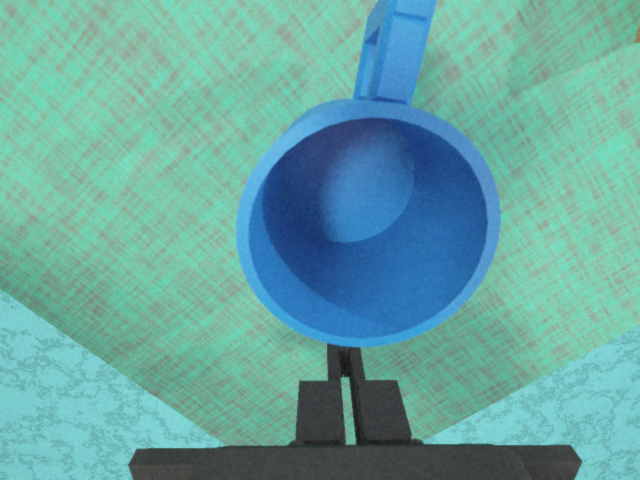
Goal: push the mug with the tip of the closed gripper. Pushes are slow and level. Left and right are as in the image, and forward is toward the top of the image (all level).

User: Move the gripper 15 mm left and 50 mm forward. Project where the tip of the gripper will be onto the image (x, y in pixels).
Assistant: (308, 244)

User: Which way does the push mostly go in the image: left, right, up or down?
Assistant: up

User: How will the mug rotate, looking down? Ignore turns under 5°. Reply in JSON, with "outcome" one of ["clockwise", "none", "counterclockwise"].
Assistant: {"outcome": "clockwise"}

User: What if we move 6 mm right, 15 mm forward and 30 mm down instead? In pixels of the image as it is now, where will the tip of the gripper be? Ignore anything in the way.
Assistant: (350, 281)
